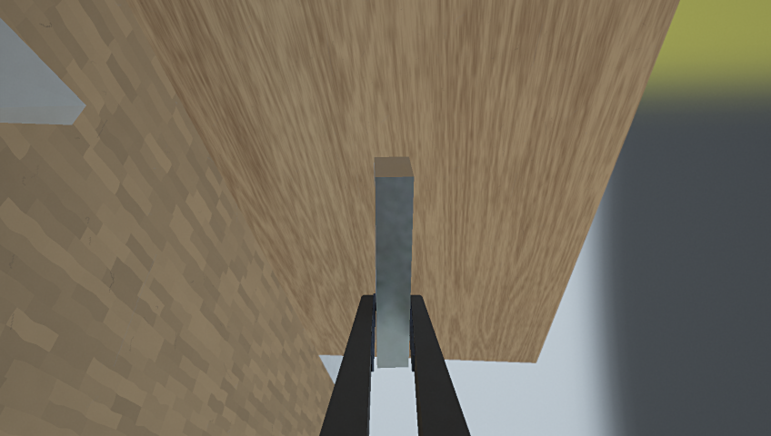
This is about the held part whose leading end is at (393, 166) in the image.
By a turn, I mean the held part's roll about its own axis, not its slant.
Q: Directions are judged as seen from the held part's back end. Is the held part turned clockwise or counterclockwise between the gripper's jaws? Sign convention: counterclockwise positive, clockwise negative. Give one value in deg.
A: -2
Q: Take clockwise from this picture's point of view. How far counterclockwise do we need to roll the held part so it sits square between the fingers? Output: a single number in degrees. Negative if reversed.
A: -2
